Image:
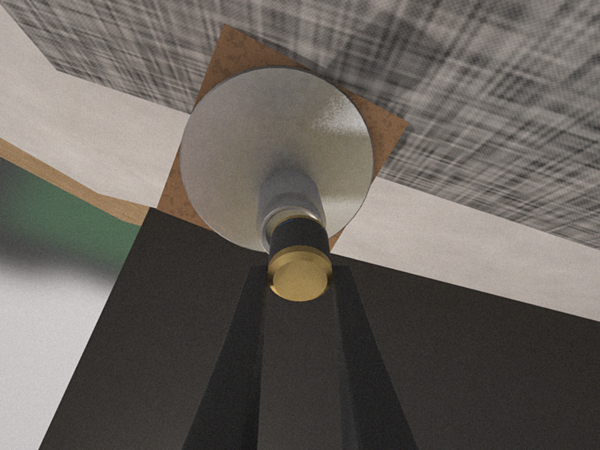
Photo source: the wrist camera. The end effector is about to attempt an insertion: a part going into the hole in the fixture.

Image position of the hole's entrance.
(292, 235)

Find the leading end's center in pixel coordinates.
(299, 236)

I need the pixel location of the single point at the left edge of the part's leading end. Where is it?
(276, 237)

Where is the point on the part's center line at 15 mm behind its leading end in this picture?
(299, 260)

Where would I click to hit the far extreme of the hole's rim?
(294, 257)

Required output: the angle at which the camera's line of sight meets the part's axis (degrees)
35

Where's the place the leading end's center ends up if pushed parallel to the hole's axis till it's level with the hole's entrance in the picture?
(296, 213)

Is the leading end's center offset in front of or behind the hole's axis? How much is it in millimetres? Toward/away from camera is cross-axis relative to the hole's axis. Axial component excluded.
10.6 mm in front

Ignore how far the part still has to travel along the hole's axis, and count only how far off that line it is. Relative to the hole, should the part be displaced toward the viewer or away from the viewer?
Away from the viewer

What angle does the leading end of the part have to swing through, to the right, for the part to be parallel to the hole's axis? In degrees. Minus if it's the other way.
-3

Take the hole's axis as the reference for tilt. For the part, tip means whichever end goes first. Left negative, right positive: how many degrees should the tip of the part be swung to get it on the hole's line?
-3°

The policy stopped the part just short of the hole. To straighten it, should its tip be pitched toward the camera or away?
Its tip should be pitched away from the camera.
